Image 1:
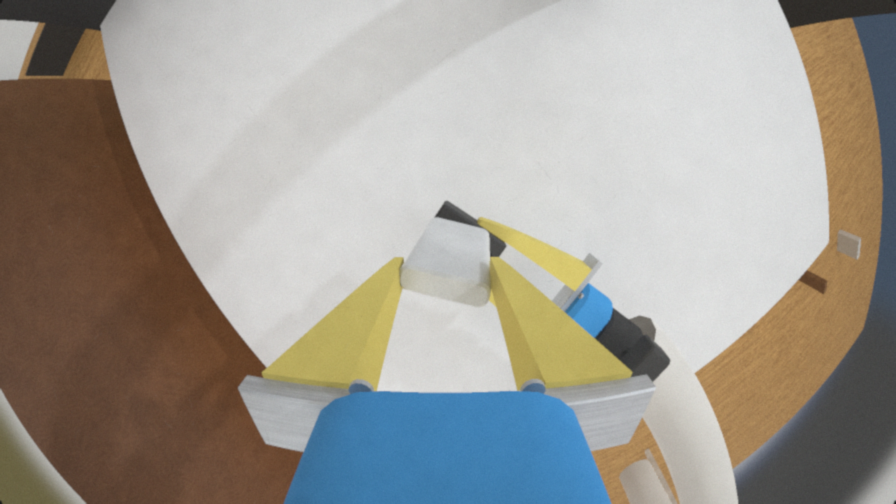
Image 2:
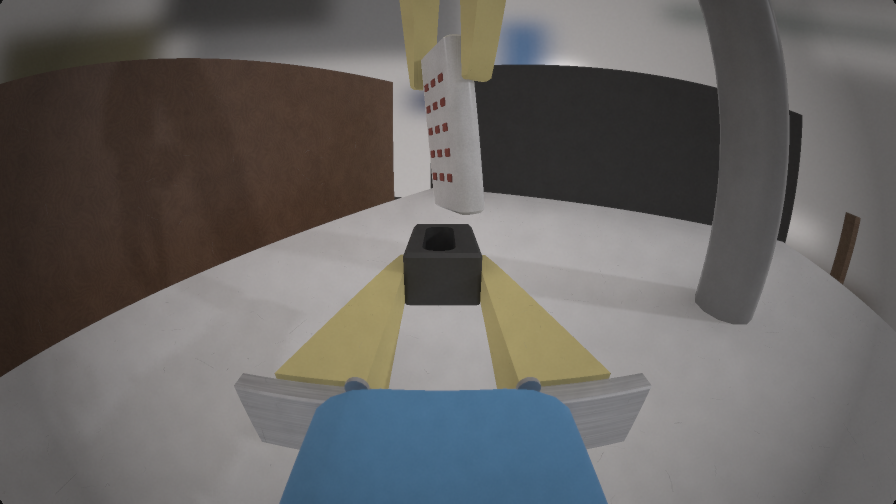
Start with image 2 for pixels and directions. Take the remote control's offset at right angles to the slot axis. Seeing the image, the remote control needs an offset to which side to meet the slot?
The left
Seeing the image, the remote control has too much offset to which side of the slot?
The right
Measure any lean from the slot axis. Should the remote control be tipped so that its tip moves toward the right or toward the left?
Its tip should move toward the left.
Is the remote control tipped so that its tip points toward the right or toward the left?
Its tip points toward the right.
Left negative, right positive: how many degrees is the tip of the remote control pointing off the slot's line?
6°
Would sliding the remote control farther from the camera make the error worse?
Yes
